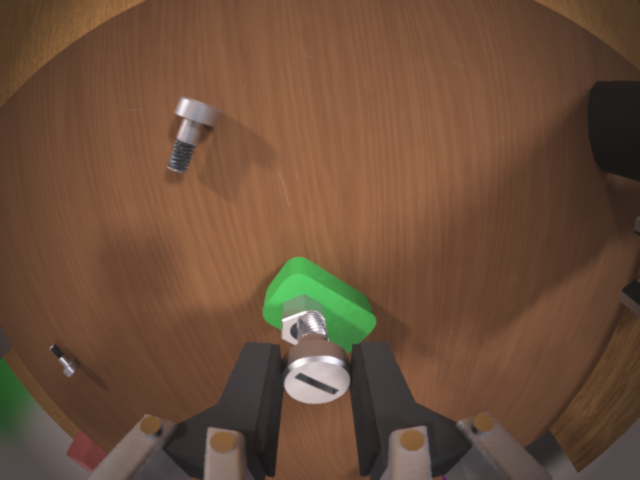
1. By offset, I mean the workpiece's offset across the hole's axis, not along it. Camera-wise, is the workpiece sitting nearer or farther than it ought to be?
nearer
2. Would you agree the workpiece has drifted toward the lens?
Yes
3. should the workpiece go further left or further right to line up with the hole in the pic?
further left
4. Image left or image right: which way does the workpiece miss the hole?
Image right
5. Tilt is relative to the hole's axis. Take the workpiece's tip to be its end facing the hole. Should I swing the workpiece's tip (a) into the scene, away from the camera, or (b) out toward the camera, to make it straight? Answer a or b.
b
